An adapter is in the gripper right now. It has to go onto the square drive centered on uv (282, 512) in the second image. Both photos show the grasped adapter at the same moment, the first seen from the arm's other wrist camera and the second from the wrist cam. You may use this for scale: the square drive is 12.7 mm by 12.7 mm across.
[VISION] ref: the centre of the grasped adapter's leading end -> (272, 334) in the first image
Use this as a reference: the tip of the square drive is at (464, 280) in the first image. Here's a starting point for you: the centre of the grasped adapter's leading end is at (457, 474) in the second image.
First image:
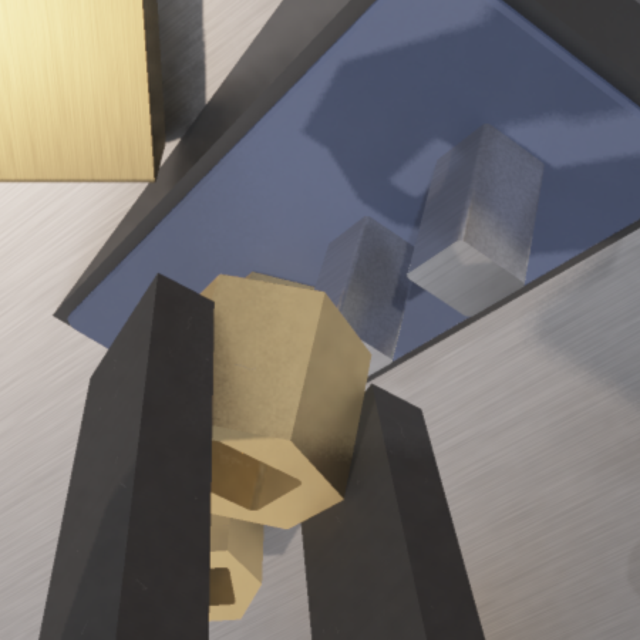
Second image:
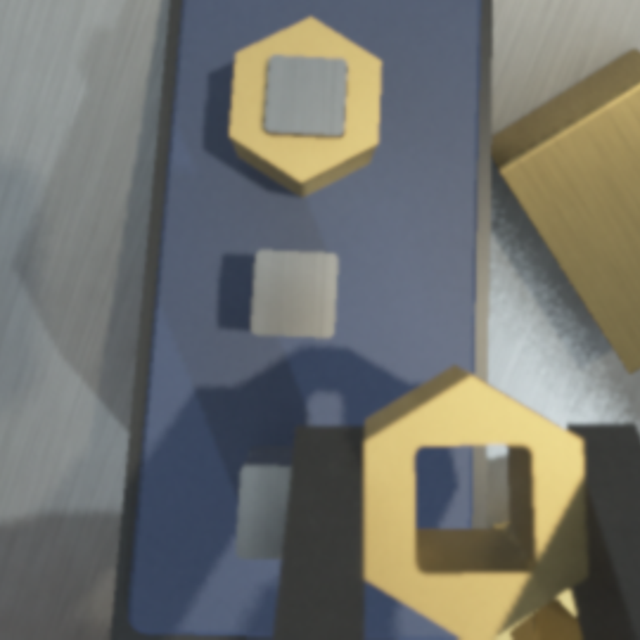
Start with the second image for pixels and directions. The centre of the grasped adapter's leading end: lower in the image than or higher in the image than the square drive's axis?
Higher
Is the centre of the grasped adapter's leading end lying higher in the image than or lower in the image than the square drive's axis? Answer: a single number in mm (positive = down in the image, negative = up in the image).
-7.9
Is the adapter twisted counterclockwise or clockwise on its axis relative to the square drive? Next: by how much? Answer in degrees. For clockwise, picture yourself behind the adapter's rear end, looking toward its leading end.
3 degrees counterclockwise
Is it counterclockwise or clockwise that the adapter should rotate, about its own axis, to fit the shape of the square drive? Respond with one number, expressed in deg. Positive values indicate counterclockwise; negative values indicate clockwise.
-3
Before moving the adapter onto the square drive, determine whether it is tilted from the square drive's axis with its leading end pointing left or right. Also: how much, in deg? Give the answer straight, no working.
3 degrees right
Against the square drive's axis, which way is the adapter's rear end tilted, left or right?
Left
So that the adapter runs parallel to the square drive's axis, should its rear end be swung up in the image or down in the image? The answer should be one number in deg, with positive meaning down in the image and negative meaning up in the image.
-1
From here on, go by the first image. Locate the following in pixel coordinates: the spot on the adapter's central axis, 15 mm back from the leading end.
(247, 427)
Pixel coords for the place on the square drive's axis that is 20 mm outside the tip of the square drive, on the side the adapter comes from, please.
(441, 390)
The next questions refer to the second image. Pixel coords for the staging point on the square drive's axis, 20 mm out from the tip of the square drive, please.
(278, 541)
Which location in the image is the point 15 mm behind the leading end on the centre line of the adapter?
(468, 496)
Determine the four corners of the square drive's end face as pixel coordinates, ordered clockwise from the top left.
(241, 465), (327, 467), (323, 561), (235, 558)
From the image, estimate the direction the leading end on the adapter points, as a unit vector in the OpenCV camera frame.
[-0.01, 0.22, 0.98]
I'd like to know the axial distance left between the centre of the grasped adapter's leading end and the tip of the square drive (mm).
20.6
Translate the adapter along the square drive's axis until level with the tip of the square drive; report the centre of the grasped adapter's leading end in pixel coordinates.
(437, 454)
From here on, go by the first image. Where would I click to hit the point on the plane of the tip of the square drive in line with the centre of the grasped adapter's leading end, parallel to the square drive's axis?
(309, 226)
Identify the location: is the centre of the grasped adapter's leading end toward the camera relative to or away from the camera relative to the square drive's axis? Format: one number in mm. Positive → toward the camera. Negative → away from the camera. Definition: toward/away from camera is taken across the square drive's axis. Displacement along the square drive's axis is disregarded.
2.8
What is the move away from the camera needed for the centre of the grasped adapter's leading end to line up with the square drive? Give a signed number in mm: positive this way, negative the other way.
2.8
